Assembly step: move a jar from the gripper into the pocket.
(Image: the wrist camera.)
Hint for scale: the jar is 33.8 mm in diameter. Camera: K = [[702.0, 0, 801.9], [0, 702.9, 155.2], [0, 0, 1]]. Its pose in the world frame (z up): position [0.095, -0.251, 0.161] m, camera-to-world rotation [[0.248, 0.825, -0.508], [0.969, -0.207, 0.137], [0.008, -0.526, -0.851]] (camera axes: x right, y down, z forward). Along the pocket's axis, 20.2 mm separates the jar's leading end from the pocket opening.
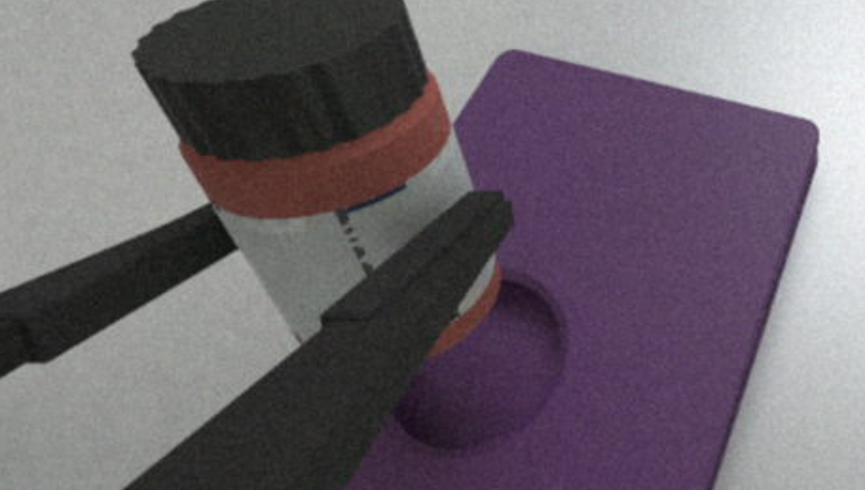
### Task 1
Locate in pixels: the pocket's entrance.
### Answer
(471, 356)
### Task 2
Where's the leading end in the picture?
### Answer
(407, 305)
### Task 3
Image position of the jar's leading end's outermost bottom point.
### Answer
(369, 372)
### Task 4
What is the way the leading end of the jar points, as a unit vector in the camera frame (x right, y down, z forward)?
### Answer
[-0.02, 0.80, 0.60]
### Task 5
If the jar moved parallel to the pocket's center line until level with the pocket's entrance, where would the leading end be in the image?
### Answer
(452, 338)
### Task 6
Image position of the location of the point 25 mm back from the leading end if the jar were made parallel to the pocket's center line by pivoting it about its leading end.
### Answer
(333, 251)
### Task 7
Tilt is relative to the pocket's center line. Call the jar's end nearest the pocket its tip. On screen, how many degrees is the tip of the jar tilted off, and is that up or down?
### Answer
22°, down
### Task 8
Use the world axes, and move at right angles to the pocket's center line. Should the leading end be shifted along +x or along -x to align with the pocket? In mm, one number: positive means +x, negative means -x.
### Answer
4.9
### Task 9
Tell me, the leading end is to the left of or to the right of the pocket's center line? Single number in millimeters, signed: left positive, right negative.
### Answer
5.0
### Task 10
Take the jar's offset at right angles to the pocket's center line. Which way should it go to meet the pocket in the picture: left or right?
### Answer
Right
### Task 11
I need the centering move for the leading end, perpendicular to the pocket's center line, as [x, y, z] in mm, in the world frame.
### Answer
[4.9, 3.9, 0.0]
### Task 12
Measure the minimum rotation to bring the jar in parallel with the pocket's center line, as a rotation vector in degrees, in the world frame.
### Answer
[6, 21, 0]
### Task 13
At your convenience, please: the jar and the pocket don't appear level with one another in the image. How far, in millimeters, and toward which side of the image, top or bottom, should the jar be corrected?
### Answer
Toward the bottom, 3.8 mm
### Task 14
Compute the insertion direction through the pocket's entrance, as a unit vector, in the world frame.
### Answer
[0.00, 0.00, -1.00]
